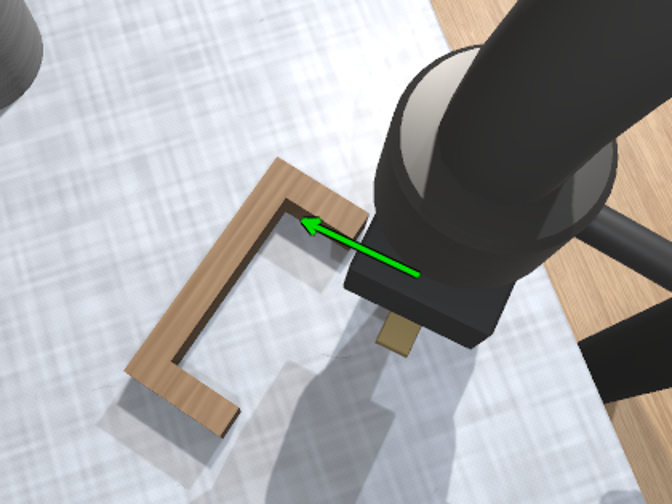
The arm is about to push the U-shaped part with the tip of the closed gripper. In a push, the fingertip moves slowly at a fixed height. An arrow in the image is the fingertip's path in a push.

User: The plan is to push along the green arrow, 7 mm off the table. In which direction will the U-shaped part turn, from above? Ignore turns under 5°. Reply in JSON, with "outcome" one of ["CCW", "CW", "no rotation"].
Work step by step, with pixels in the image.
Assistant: The push goes from (417, 274) to (304, 221).
In the image, it goes mostly left.
The center of mass is at (235, 285).
The push's line passes above the center of mass.
Pushing left, above the center of mass, turns it counterclockwise.
Answer: {"outcome": "CCW"}
